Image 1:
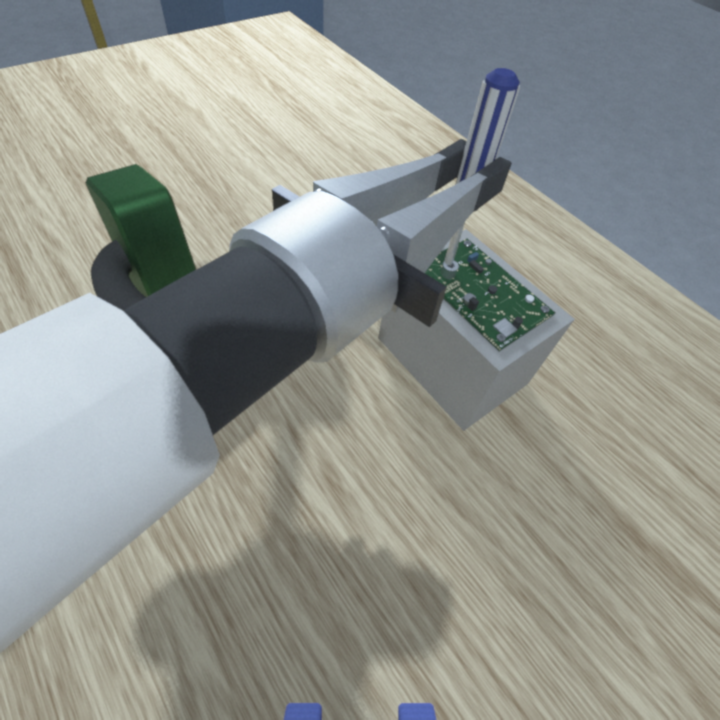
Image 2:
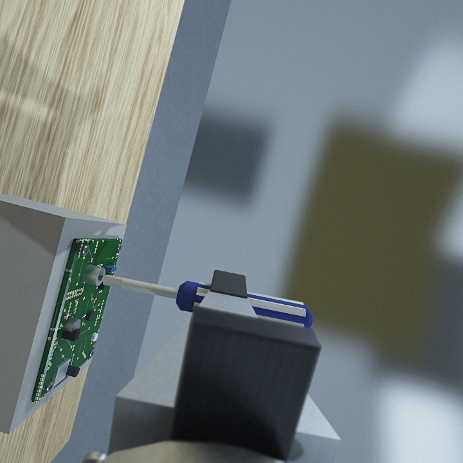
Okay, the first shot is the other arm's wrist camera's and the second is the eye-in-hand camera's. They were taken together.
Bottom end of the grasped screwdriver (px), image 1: [448, 262]
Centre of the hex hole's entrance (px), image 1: [450, 265]
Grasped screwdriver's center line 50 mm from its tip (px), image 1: [468, 194]
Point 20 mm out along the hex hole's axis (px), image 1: [458, 242]
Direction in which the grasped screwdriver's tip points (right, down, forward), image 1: [-0.08, 0.61, 0.79]
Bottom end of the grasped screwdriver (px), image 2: [104, 279]
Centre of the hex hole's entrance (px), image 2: [100, 276]
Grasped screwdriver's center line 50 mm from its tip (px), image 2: [195, 297]
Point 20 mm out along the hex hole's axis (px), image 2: [135, 286]
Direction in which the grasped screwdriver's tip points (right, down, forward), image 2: [-0.98, -0.20, -0.01]
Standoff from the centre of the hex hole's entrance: 4 mm
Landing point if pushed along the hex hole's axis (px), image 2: [97, 277]
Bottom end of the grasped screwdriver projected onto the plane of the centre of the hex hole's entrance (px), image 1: [446, 267]

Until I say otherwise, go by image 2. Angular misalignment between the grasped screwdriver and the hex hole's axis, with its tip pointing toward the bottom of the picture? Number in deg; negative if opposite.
3

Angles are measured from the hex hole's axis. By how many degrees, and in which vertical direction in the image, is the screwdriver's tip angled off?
3° down

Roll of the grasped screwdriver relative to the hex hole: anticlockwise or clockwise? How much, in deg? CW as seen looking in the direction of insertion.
Can't tell exactly from this view: probably between 6 deg clockwise and 25 deg anticlockwise. A closer look or another angle would help.

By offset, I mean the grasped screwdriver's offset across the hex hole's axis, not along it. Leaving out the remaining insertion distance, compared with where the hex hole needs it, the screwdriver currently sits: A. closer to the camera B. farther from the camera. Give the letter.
A

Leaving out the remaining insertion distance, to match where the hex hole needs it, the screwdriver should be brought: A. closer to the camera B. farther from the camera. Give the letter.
B

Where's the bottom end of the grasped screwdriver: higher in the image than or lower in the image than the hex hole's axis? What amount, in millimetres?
Lower, 1 mm

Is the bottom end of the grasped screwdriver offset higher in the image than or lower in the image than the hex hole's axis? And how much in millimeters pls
Lower, 1 mm

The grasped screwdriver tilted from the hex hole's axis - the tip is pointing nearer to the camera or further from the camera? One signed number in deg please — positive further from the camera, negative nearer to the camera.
-2

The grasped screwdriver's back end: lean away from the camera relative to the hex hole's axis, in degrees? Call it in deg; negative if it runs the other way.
2

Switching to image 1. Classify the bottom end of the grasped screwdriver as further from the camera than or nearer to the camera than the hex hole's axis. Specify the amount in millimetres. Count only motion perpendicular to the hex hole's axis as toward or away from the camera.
Nearer, 3 mm
